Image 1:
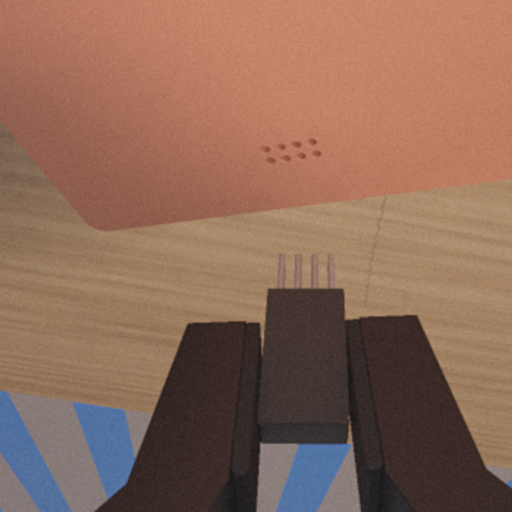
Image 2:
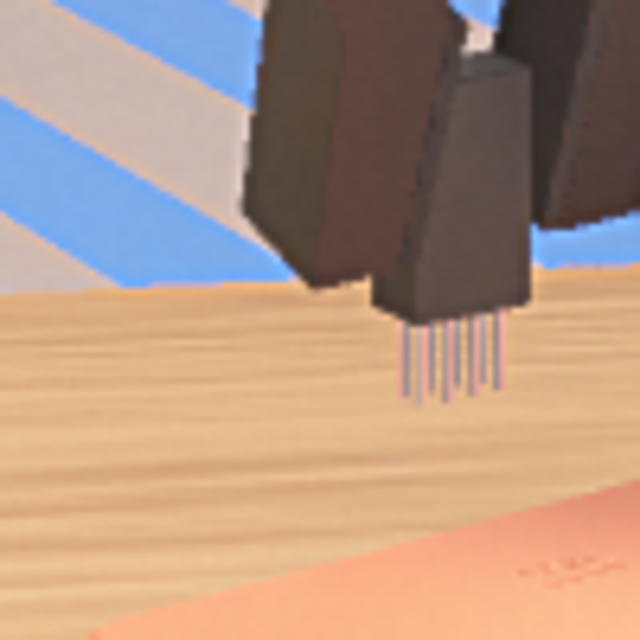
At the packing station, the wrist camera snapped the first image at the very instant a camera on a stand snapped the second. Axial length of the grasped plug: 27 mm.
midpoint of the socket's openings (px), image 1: (290, 152)
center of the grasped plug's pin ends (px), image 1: (306, 260)
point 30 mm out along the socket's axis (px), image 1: (264, 324)
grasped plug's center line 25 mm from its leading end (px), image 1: (304, 420)
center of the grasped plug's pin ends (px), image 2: (450, 393)
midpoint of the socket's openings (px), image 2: (571, 569)
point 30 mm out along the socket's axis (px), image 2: (591, 195)
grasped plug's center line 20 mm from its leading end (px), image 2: (451, 151)
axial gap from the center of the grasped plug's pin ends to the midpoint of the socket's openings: 11.1 mm
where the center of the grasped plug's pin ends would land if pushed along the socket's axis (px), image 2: (443, 529)
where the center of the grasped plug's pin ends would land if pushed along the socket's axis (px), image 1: (312, 206)
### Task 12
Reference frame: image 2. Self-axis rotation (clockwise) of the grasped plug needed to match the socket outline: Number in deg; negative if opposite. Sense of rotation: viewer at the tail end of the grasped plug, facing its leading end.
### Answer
-16
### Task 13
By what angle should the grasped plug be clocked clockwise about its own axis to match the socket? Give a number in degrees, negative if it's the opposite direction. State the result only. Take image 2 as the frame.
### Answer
-16
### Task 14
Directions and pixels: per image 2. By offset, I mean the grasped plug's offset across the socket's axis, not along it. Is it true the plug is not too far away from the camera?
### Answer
No
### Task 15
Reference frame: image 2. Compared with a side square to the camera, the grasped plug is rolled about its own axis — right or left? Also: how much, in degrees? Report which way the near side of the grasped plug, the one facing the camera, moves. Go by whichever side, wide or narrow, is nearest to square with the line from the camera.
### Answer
Unclear from this view: probably between 31 deg right and 59 deg right. I'd look again from closer, or from another side.
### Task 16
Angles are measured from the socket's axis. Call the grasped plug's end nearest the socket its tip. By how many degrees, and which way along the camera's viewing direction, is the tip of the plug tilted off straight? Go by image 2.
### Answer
3° away from the camera
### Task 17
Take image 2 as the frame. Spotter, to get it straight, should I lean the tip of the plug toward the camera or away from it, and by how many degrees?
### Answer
Toward the camera, 3°
